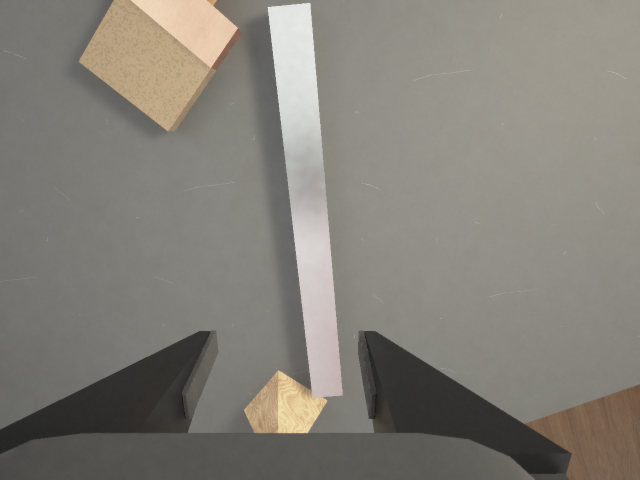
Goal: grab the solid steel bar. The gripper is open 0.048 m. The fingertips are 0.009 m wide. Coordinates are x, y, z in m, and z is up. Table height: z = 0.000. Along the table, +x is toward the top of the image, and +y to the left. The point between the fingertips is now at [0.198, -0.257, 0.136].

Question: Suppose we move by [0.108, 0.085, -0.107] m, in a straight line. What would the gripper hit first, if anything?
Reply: Nothing
